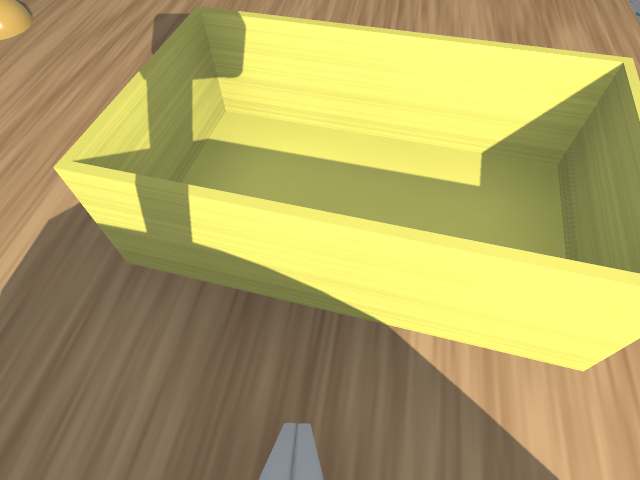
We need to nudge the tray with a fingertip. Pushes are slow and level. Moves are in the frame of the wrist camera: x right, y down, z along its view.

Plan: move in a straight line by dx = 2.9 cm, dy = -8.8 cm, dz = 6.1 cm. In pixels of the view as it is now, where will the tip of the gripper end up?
[364, 186]

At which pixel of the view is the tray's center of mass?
[364, 179]

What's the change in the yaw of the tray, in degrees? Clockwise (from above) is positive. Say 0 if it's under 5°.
0
